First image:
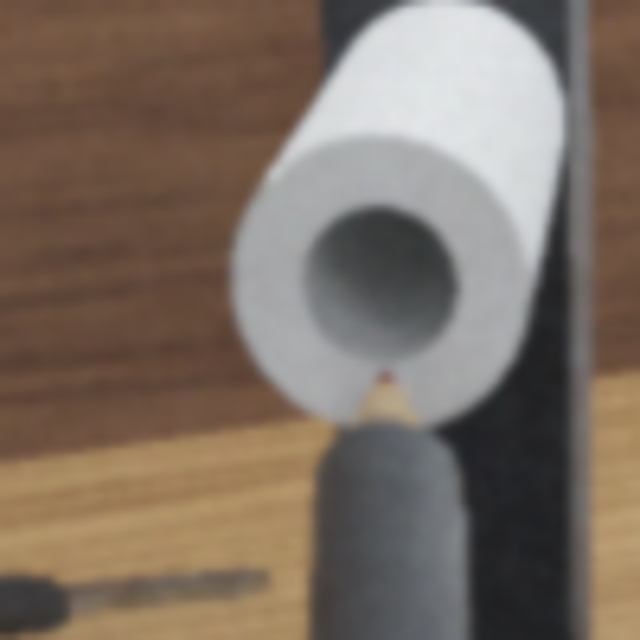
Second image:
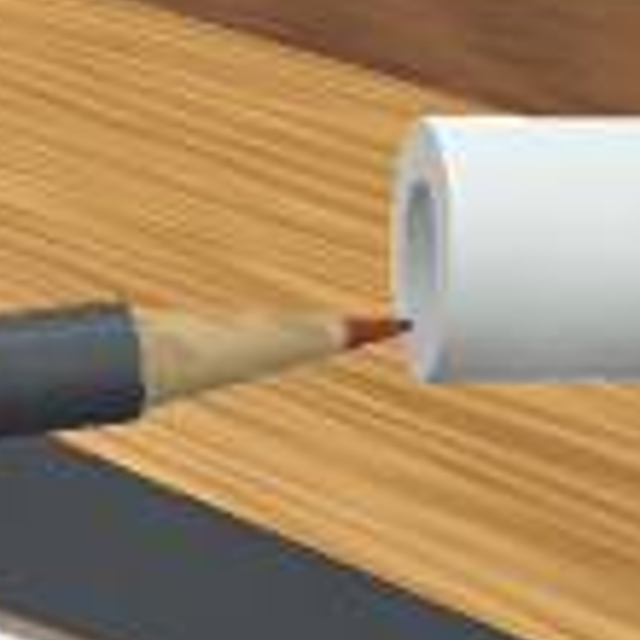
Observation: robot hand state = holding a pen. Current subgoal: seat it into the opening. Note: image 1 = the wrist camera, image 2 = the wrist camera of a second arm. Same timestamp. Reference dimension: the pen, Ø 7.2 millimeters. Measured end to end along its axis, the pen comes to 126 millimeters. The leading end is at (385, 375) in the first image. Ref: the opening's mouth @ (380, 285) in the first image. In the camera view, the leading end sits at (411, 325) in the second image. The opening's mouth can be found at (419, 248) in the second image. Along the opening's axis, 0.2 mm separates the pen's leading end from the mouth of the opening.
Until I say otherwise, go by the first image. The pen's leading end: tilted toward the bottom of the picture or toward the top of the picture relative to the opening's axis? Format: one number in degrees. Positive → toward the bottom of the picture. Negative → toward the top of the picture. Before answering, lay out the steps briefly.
Leading end at (385, 375)
30 mm back along its center line: (387, 592)
If it were straight, that would be at (328, 533)
The difference has a component of 60.5 px toward the bottom of the picture
At about 21.66 px/mm, that's 60.5 / 21.66 = 2.8 mm
Its back end leans asin(2.8 / 30) = 5° that way, so its leading end points toward the top of the picture
So: -5
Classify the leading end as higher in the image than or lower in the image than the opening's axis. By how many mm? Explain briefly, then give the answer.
Leading end at (385, 375), opening at (380, 285)
Gap along the axis ≈ 0.2 mm
Pushed straight in, it lands at (385, 375)
Its miss has a component of 89.7 px toward the bottom of the picture
Scale that way ≈ 19.03 px/mm
Offset = 89.7 / 19.03 = 4.7 mm
So: 4.7 mm lower
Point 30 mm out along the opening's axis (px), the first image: (322, 427)
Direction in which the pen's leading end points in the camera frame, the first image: [-0.08, -0.51, 0.86]
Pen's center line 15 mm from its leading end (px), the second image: (164, 355)
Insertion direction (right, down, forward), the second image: [0.97, 0.00, 0.23]
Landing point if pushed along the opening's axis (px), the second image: (414, 325)
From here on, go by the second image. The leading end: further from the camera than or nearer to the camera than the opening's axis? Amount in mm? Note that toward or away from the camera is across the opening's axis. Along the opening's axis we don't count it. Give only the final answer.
1.3 mm further
